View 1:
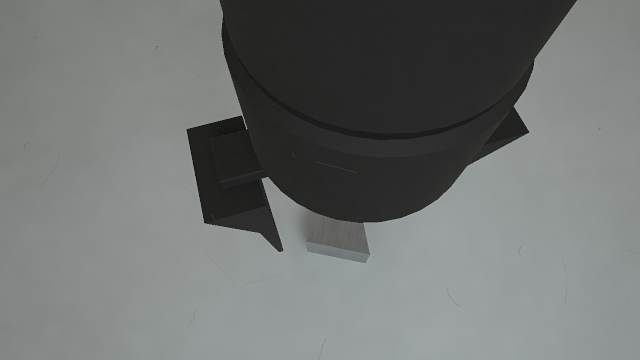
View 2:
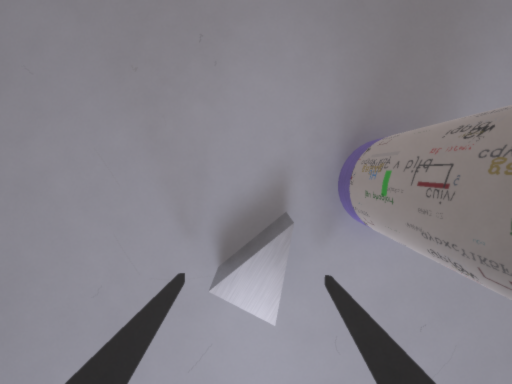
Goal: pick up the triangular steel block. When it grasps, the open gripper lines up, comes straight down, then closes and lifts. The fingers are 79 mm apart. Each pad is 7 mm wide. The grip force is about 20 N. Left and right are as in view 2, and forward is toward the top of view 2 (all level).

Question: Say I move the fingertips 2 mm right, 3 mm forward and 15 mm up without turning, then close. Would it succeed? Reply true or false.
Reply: false
